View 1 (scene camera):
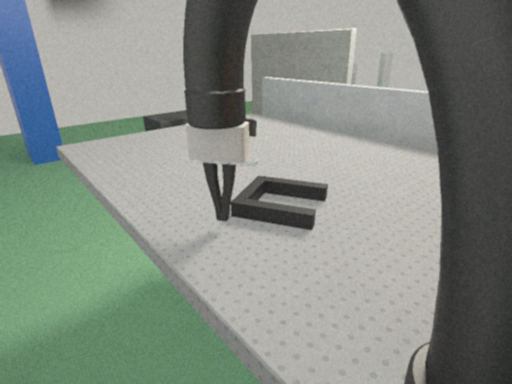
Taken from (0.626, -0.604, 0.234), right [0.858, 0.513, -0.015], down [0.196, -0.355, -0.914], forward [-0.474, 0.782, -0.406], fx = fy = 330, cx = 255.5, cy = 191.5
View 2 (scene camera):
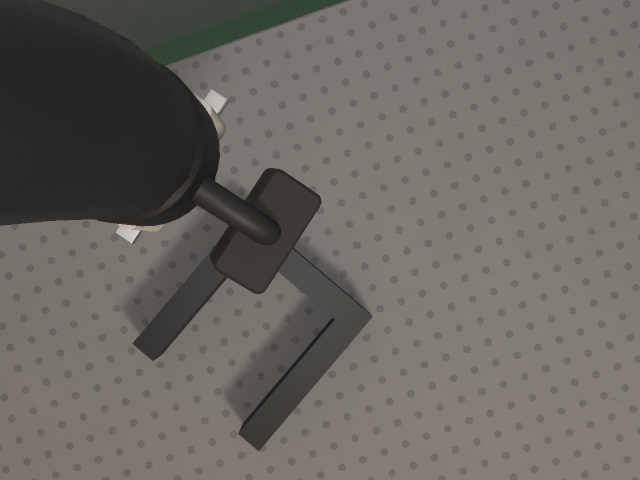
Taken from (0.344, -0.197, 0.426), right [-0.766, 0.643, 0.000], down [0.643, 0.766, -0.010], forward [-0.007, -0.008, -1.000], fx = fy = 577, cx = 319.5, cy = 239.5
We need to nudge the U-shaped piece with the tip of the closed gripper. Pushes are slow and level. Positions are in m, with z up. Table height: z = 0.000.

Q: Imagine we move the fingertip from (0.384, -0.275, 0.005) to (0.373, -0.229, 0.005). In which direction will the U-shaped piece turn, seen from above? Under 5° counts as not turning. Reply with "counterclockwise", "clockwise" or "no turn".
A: clockwise
